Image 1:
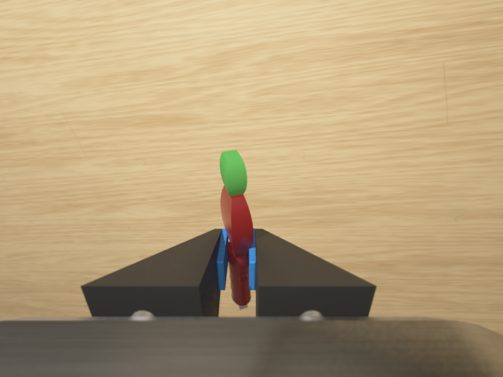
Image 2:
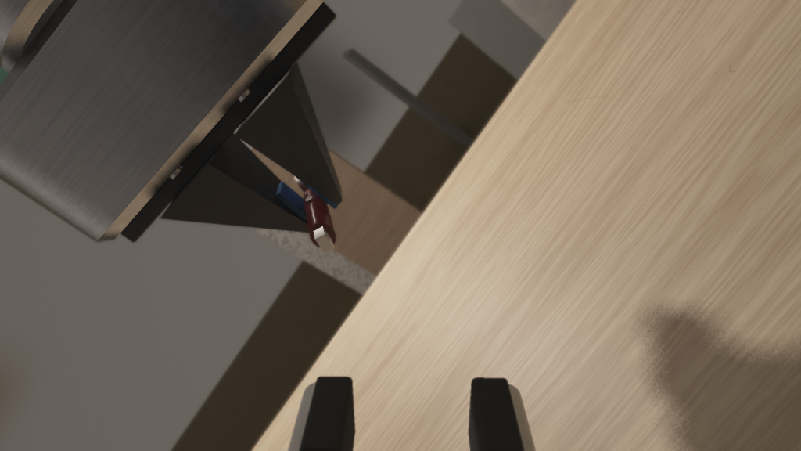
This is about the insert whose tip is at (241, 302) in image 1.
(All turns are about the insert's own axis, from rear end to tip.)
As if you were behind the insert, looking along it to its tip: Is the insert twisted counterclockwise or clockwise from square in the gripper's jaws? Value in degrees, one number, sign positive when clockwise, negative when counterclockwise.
-18
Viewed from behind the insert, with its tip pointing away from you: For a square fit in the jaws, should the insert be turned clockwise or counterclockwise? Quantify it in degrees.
Clockwise, 18 deg
